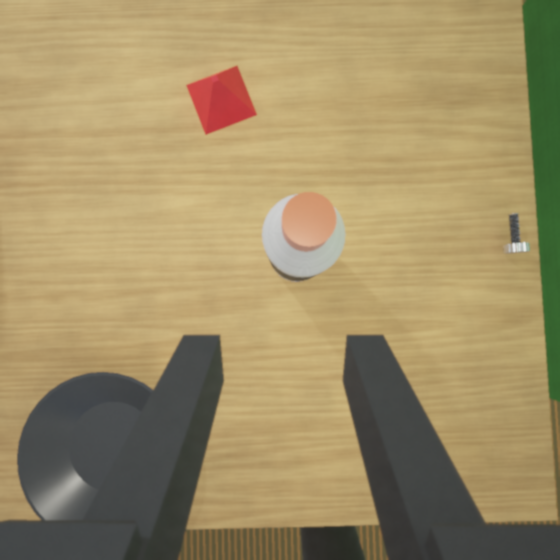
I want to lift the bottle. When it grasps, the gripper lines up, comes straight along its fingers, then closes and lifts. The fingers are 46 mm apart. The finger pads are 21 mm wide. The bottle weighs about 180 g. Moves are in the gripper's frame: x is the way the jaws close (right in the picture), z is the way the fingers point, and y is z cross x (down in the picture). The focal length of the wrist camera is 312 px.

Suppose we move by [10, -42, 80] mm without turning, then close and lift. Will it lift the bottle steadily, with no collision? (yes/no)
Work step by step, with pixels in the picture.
Open fingertips: [260, 209] and [342, 209]
Their height above the table: 122 mm
Way in: clear.
The fingers overlap it by 23 mm from their tips.
Width at the pads: 28 mm
Once gripped, the pads press on it head-on.
Weight: about 180 g
Center of mass: [300, 244]
The pads can hold that.
Answer: yes
